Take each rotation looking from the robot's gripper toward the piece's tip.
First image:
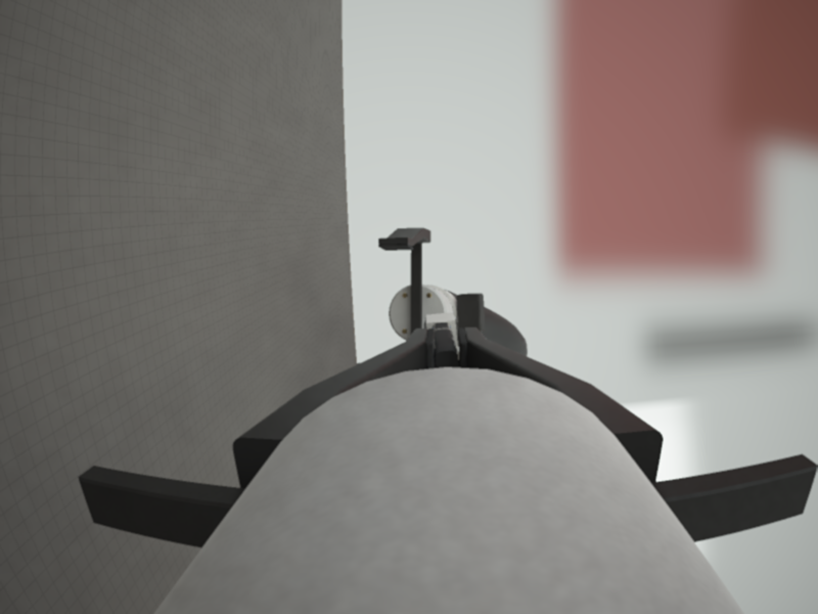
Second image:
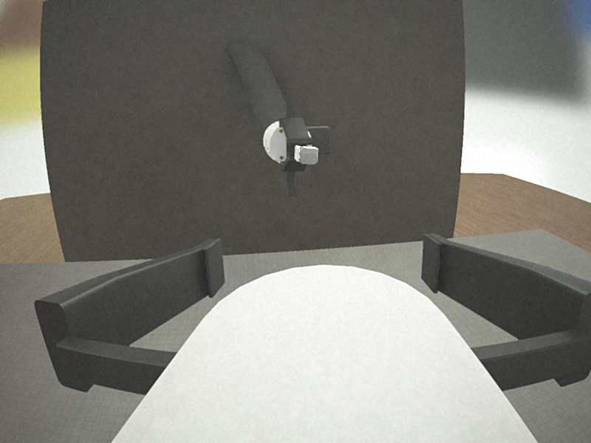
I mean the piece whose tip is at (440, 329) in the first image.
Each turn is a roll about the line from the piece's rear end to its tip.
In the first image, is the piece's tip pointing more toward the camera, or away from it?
Away
